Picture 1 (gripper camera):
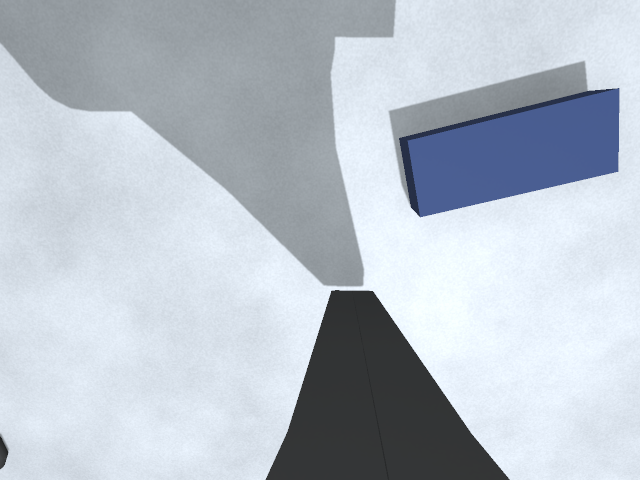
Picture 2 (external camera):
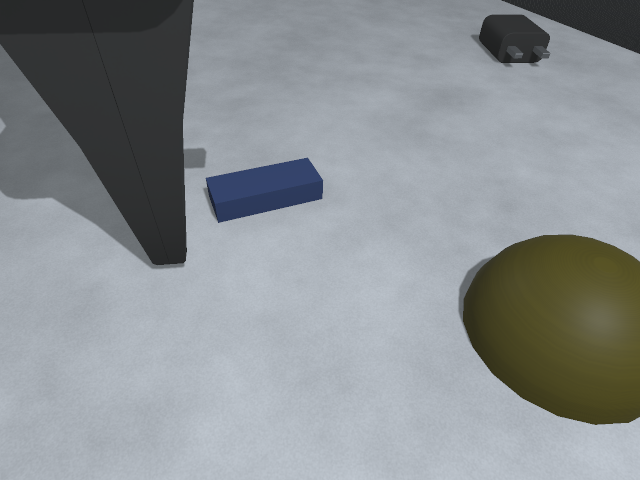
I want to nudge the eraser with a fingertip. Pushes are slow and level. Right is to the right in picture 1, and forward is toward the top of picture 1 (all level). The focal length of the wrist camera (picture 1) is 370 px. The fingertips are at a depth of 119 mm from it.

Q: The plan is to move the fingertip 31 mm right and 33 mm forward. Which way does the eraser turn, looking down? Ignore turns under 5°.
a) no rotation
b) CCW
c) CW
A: c
